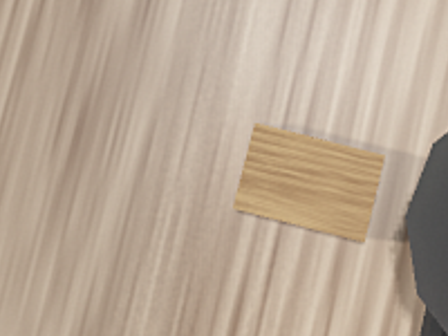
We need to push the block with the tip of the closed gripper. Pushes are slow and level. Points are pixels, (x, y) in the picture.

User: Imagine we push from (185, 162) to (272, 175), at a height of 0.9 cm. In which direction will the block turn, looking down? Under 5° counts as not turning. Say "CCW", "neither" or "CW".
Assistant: neither
